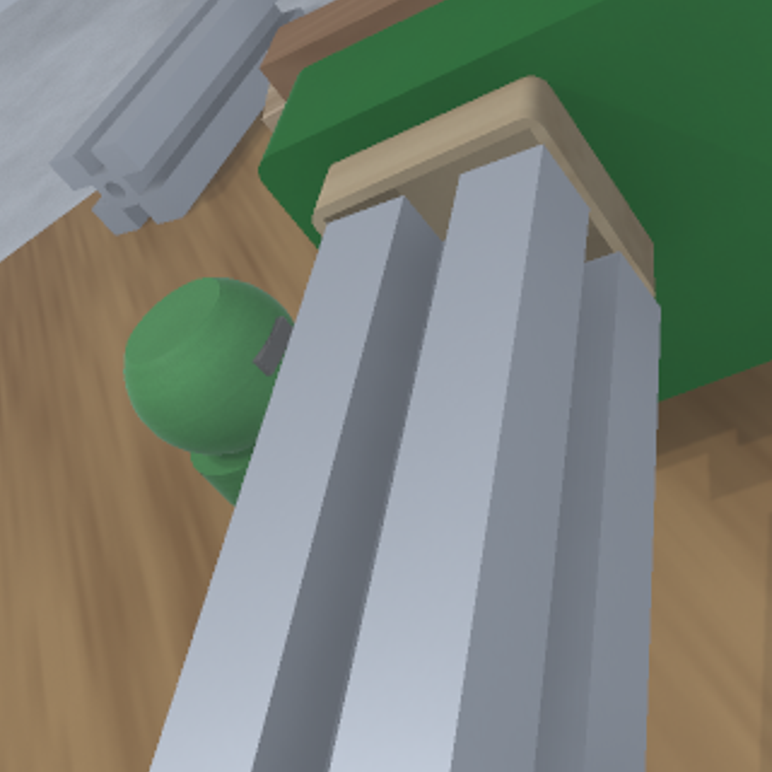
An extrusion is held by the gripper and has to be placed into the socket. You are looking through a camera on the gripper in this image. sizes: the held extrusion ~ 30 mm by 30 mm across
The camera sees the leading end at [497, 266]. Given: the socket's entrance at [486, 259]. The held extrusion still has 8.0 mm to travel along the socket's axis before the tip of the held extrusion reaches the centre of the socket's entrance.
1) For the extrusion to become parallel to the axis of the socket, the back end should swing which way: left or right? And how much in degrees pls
Right, 1°

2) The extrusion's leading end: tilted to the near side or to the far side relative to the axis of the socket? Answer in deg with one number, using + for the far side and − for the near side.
-6

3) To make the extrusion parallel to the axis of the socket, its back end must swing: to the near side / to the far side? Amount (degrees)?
Near side, 6°

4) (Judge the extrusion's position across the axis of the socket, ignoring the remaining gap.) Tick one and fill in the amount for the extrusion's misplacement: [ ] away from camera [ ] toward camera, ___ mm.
Toward camera, 5.8 mm

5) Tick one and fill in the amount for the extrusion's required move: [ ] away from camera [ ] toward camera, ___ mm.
Away from camera, 5.8 mm

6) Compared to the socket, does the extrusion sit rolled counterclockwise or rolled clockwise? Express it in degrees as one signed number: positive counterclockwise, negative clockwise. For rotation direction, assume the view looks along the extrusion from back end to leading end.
-1

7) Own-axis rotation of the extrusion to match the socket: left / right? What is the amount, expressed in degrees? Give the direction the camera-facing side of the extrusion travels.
Left, 1°
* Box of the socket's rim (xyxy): [322, 127, 644, 374]
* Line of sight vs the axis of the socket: 40°
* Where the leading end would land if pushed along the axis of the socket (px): [503, 226]
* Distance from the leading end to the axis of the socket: 6.0 mm
